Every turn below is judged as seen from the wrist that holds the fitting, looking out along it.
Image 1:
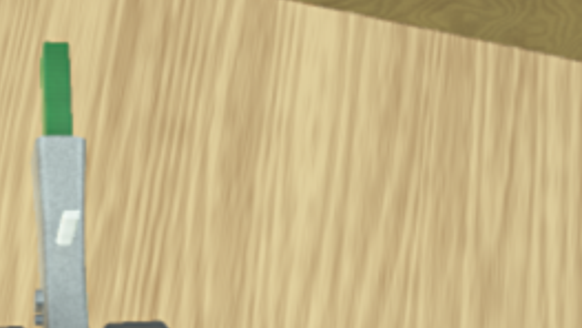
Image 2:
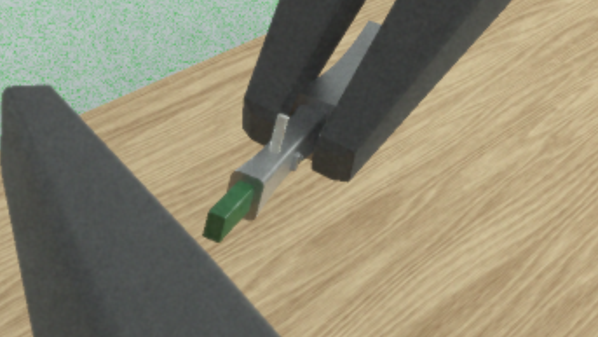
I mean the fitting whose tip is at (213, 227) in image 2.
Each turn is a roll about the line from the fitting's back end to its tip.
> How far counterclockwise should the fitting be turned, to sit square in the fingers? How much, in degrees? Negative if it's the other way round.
6.5
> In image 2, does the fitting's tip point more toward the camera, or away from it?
Toward
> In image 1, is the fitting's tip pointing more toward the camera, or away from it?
Away
